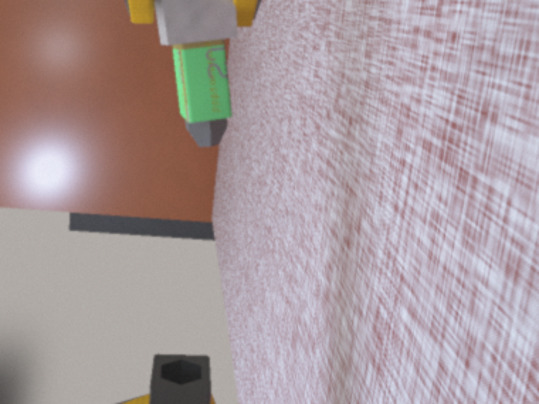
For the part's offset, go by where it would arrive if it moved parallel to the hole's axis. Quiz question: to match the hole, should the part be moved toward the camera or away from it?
Toward it

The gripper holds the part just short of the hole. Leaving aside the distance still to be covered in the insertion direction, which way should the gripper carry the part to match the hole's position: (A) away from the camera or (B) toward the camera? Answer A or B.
B

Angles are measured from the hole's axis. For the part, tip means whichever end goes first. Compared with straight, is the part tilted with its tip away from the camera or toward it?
It's tilted with its tip away from the camera.

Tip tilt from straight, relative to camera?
3° away from the camera.

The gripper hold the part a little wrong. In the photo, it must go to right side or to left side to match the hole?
Left side

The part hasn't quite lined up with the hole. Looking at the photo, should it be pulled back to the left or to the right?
It should be pulled back to the left.

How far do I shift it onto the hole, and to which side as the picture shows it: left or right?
5 mm to the left

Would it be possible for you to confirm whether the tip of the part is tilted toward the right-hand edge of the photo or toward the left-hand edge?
It is tilted toward the right-hand edge.

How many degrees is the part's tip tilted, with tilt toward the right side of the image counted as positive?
8°
